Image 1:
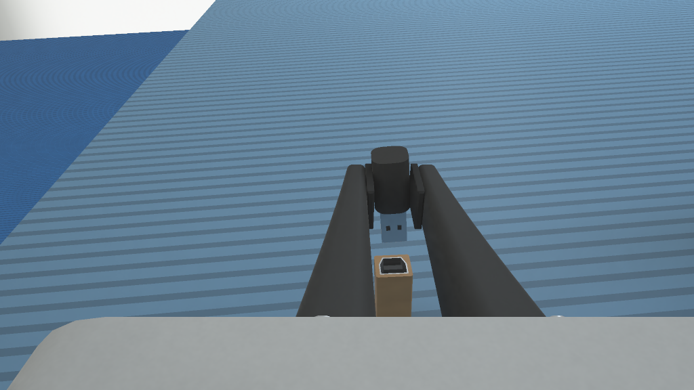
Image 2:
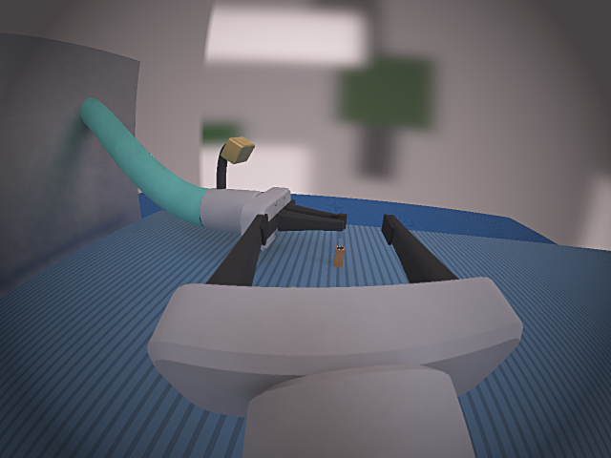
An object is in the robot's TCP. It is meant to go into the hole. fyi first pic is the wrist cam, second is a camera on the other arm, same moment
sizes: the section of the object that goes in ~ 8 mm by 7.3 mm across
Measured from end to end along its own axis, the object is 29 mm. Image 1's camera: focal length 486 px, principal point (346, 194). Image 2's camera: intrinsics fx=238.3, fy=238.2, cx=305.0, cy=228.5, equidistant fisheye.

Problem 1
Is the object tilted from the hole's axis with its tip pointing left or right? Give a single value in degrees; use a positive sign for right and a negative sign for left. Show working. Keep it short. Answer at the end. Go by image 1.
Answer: Tip at (393, 235)
20 mm back along its center line: (390, 182)
If it were straight, that would be at (394, 182)
The difference has a component of 3.2 px left
At about 3.31 px/mm, that's 3.2 / 3.31 = 1.0 mm
Its tail end leans asin(1.0 / 20) = 3° that way, so its tip points right
Final answer: 3

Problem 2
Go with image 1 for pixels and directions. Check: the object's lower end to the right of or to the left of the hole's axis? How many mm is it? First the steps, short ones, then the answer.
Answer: Tip at (393, 235), hole at (392, 265)
Gap along the axis ≈ 13.7 mm
Pushed straight in, it lands at (393, 268)
Its miss has a component of 0.2 px right
Scale that way ≈ 2.95 px/mm
Offset = 0.2 / 2.95 = 0.1 mm
Final answer: Right, 0.1 mm

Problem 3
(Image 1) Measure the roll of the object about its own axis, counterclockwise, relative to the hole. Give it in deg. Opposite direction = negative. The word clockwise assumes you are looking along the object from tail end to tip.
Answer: -1

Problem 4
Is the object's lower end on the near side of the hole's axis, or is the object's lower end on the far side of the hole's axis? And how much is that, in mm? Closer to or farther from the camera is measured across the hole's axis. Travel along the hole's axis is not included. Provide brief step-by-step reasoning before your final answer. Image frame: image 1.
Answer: Image 1: tip at (393, 235), hole at (392, 265)
Image 2: tip at (340, 237), hole at (340, 247)
Let g be the gap along the axis, d the offset away from image 1's camera, and s the offset to the right in image 1
s ≈ 0.1 mm
In image 1 it looks 9.6 mm out along the axis: 0.77 g + 0.64 d = 9.6
In image 2 it looks -1.6 mm across the axis (right is positive): 0.99 d - 0.11 s = -1.6
Solving: g = 13.8 mm, d = -1.6 mm
Final answer: Near side, 1.6 mm

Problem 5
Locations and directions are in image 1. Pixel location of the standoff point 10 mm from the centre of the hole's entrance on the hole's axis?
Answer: (393, 242)

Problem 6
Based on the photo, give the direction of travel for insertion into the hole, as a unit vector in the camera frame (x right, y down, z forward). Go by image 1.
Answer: [0.04, 0.86, 0.52]

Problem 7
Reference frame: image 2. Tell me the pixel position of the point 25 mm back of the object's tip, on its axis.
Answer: (342, 217)

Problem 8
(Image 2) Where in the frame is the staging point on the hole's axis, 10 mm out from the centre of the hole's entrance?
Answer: (341, 240)

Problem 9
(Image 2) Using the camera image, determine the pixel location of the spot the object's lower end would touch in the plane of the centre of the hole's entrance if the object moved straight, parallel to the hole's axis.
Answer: (339, 247)
